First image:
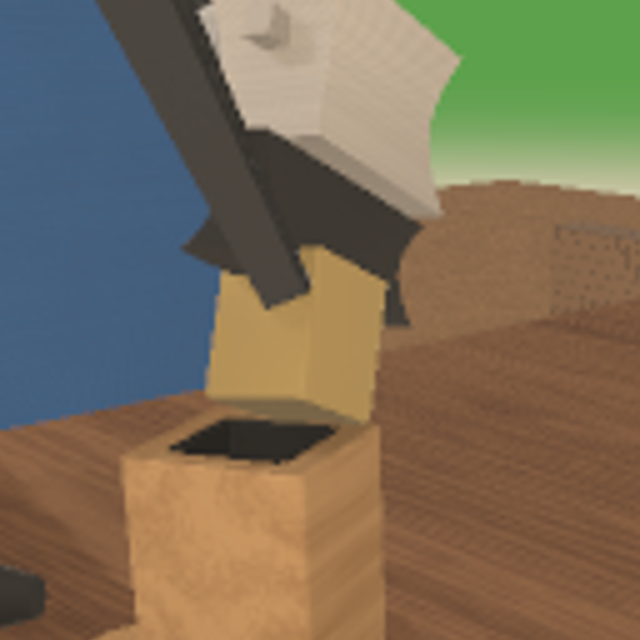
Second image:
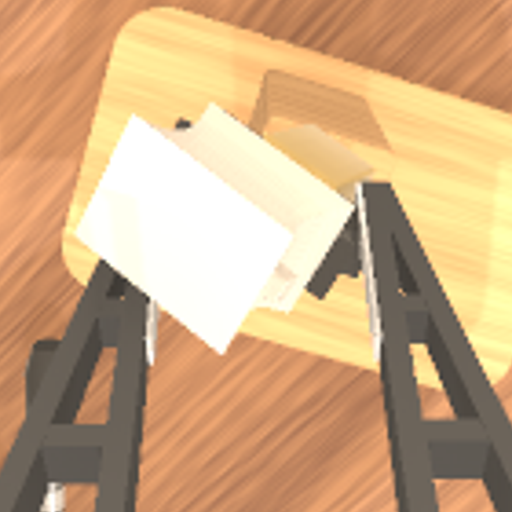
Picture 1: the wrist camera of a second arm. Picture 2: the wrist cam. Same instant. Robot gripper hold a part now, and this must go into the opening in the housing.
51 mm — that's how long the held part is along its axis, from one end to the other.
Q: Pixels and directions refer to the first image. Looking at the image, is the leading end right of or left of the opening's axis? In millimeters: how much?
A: 4 mm right
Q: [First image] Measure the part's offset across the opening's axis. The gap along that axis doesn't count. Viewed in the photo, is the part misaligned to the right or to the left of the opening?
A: Right
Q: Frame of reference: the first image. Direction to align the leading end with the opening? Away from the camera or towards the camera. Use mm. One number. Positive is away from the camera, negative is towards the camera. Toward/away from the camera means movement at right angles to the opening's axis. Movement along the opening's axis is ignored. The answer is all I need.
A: 2
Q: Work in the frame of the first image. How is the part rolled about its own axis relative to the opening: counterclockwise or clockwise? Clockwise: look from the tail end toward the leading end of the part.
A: clockwise
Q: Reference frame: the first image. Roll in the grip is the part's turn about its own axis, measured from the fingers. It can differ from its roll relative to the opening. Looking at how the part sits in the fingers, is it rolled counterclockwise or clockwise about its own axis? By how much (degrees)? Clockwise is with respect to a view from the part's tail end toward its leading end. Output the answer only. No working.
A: 32 degrees clockwise
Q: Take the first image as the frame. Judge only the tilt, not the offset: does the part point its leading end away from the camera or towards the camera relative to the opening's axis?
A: towards
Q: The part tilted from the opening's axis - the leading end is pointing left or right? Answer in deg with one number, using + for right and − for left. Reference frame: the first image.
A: -10
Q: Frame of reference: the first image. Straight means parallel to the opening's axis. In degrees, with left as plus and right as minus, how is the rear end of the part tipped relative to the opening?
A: -10°
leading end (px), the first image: (288, 411)
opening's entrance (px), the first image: (254, 439)
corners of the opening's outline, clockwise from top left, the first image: (168, 450), (229, 417), (336, 428), (282, 462)
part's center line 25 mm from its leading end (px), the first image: (313, 218)
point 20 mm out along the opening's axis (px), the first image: (245, 282)
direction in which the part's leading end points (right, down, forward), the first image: [-0.11, 0.99, -0.10]
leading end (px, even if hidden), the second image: (323, 179)
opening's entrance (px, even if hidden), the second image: (313, 197)
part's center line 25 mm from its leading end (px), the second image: (262, 202)
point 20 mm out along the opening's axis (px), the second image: (319, 232)
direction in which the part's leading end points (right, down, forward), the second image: [0.45, -0.18, 0.88]
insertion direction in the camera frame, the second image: [0.00, -0.31, 0.95]
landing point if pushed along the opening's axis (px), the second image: (322, 173)
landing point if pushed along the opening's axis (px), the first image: (290, 443)
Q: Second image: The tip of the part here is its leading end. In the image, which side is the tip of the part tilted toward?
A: Right
